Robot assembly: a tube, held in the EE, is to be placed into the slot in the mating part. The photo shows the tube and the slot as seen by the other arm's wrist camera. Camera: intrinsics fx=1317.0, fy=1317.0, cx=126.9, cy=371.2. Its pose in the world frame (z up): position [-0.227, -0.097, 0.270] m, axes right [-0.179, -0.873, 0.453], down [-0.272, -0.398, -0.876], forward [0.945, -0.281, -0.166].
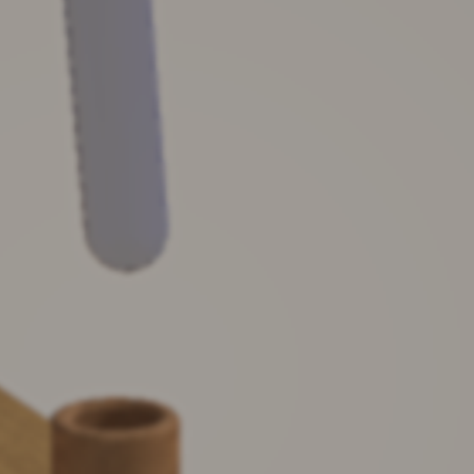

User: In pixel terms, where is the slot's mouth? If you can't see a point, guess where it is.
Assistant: (115, 414)
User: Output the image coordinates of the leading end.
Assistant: (129, 271)
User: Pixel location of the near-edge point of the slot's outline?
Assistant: (114, 429)
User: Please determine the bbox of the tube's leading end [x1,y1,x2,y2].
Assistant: [110, 268, 148, 273]
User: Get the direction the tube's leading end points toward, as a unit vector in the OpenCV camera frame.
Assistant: [0.08, 0.98, 0.20]
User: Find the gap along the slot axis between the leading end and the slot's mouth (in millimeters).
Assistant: 15.3 mm
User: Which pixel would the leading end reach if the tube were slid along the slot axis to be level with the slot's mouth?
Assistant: (130, 415)
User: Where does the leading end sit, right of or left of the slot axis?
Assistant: right
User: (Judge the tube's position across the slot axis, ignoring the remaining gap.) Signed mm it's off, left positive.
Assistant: -1.6 mm
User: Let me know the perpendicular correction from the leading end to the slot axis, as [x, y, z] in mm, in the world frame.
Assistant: [0.5, 1.4, -0.7]
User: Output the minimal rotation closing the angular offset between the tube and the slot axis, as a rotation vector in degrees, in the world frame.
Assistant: [3, -5, 3]
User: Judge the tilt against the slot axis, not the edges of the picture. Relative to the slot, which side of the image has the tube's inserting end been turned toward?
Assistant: Right
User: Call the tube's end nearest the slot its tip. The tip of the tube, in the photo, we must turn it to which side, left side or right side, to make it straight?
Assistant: left
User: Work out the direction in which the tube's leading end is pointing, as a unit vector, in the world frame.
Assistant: [-0.09, -0.52, -0.85]
